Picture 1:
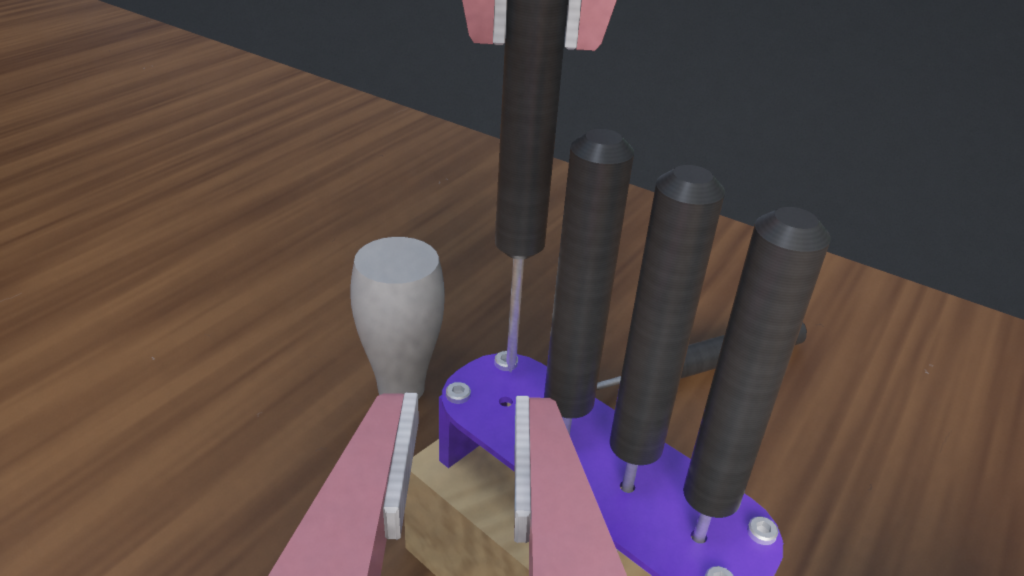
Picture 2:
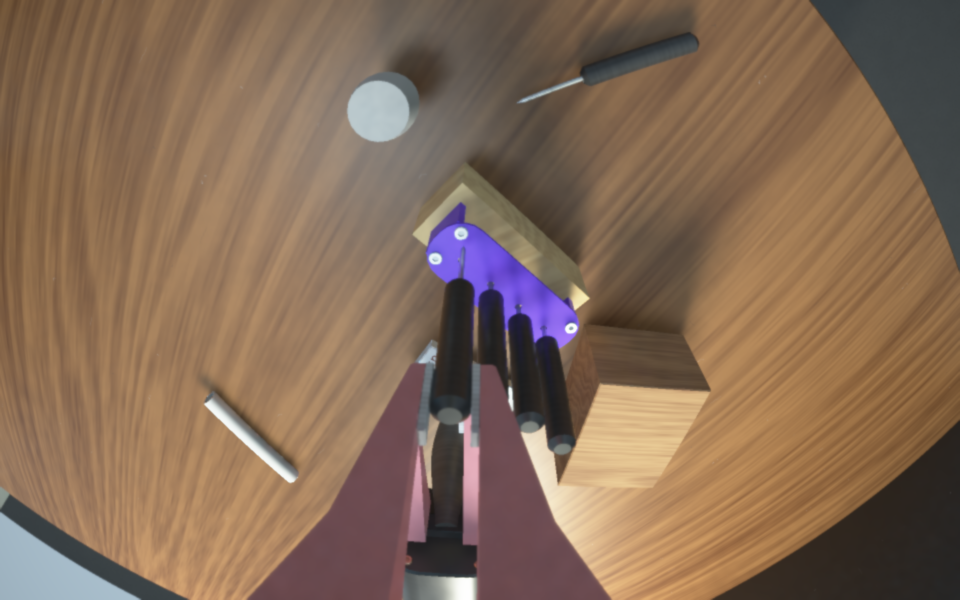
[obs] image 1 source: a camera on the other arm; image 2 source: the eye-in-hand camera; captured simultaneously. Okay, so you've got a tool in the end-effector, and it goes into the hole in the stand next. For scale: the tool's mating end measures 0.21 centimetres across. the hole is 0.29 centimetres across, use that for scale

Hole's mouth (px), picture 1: [505, 401]
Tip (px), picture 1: [510, 372]
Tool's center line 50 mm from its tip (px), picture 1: [526, 152]
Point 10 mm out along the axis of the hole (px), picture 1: [508, 364]
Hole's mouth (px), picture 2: [461, 260]
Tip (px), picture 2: [463, 245]
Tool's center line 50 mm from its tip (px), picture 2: [456, 325]
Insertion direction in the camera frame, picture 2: [0.01, -0.54, 0.84]
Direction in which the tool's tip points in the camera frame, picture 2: [0.01, -0.53, 0.85]
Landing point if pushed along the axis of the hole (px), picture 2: [463, 243]
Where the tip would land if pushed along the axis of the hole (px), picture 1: [510, 378]
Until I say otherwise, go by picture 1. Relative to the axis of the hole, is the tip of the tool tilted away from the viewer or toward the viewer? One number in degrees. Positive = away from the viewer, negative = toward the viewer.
-1
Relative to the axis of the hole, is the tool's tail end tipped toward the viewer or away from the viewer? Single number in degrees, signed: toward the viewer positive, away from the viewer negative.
-1
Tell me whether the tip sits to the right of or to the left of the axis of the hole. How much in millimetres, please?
Right, 0.5 mm
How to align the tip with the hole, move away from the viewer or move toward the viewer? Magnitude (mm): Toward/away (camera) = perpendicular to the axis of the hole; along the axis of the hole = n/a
Toward, 7.0 mm
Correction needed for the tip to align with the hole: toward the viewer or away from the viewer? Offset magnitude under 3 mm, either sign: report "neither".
Toward
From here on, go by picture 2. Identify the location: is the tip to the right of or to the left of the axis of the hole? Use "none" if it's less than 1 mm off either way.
none
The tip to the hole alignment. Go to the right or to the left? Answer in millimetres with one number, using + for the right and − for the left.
-0.3
